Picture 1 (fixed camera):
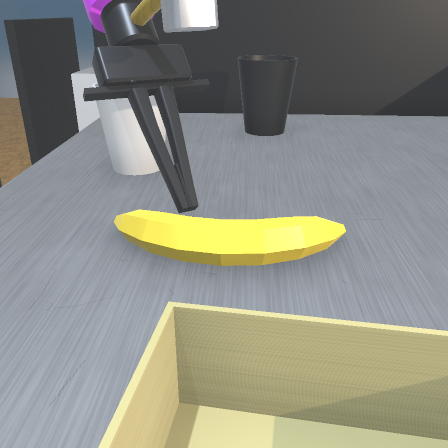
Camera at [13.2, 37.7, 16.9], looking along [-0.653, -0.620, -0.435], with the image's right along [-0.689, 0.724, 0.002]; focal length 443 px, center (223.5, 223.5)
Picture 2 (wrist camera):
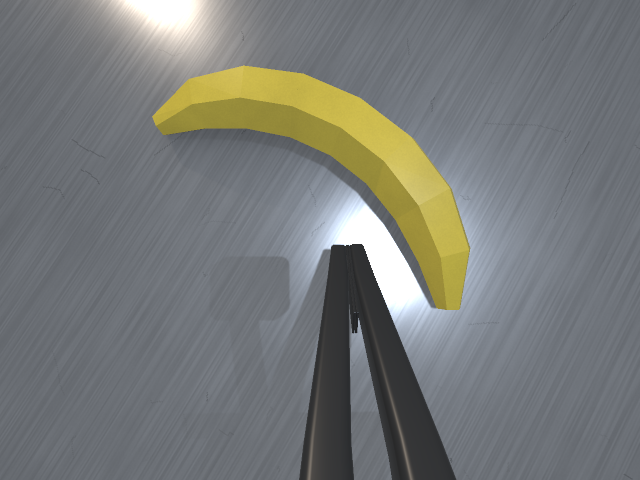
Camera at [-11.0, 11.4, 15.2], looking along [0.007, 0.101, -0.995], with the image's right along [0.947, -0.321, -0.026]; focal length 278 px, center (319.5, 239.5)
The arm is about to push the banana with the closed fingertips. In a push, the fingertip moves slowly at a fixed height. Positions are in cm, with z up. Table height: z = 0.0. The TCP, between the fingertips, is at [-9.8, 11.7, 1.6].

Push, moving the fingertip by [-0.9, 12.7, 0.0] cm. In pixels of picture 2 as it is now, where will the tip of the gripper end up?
[252, 36]

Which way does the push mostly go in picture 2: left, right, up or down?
up

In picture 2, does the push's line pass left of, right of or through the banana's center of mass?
Left of it

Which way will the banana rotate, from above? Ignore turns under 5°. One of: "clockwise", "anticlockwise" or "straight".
clockwise

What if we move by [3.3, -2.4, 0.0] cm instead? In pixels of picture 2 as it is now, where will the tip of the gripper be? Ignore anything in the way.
[427, 279]

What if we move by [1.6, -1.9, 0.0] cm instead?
[392, 281]

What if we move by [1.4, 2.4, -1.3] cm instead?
[356, 205]

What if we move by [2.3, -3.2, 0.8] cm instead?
[419, 303]

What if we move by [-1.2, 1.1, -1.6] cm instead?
[317, 243]

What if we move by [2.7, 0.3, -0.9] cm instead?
[392, 233]
